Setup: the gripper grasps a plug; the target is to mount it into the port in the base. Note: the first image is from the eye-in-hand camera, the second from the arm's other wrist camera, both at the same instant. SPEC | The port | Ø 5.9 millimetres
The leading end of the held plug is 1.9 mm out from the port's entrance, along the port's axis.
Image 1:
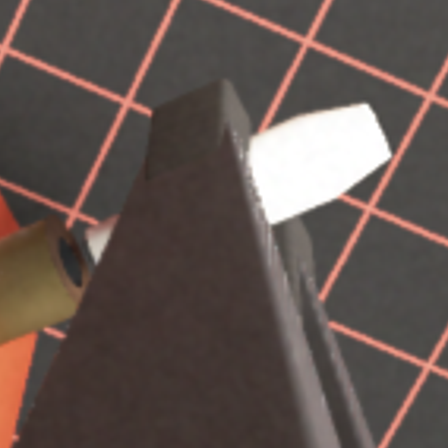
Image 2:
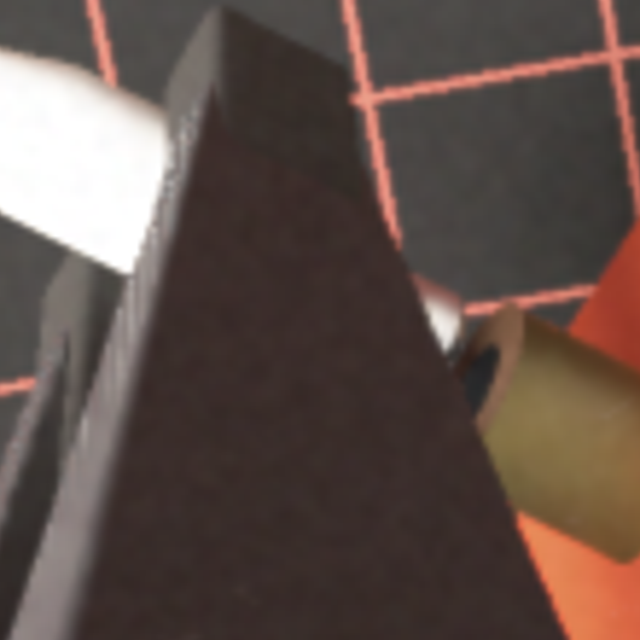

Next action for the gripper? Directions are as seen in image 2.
Move the plug 1.8 mm down in the image and 1.8 mm closer to the camera. Then slide it straight in.
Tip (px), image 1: (91, 253)
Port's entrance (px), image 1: (69, 262)
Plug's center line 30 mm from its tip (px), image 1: (340, 146)
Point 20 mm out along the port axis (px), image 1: (235, 191)
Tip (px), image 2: (450, 344)
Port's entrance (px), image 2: (474, 389)
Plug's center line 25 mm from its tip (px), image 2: (77, 157)
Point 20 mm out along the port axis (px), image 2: (173, 239)
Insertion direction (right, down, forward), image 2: [0.89, 0.45, 0.08]
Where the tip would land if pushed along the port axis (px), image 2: (479, 358)
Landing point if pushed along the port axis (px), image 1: (75, 260)
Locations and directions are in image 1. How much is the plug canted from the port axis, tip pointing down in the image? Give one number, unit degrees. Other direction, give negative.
0
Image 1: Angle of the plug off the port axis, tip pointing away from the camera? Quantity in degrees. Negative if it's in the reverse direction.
0
